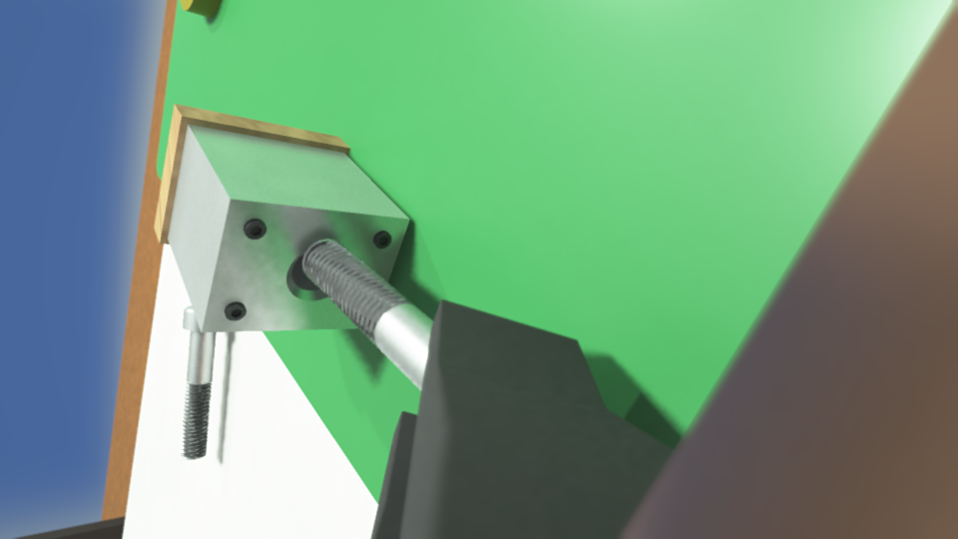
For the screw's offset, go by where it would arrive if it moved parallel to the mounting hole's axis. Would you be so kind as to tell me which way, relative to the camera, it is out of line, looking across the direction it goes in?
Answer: Toward the camera
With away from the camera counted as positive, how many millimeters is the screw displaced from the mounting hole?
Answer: -3.2 mm
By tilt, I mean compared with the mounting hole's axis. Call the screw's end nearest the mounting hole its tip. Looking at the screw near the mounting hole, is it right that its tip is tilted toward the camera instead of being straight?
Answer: No
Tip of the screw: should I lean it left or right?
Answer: Right.
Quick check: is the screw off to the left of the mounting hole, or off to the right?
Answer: It's off to the right.
